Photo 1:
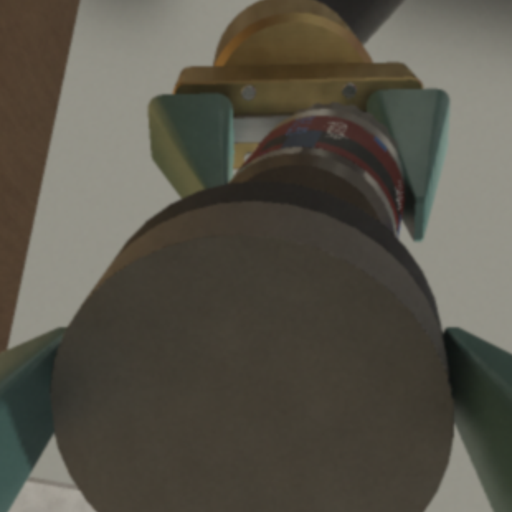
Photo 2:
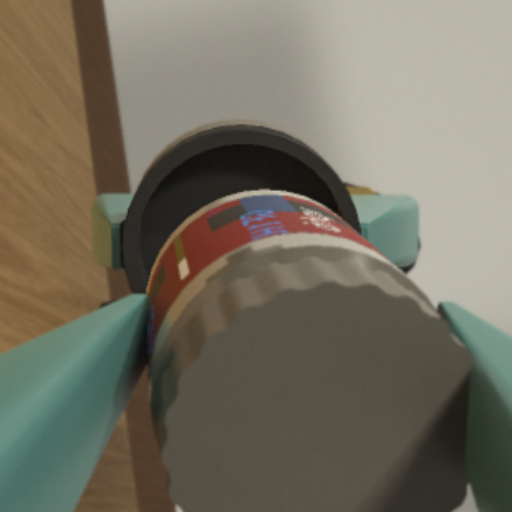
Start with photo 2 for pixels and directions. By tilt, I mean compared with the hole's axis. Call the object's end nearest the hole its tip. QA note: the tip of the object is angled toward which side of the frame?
Left
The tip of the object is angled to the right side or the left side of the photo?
It is angled to the left side.
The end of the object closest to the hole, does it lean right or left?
It leans left.
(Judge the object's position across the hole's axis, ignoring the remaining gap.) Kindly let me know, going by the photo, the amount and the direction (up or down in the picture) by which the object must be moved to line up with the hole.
Down, 2 mm
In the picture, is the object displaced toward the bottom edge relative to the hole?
No
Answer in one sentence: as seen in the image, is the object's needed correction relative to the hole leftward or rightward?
Its needed correction is leftward.
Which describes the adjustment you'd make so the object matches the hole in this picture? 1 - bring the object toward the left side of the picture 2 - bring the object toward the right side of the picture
1
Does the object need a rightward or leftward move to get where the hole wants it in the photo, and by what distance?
Leftward, 1 mm
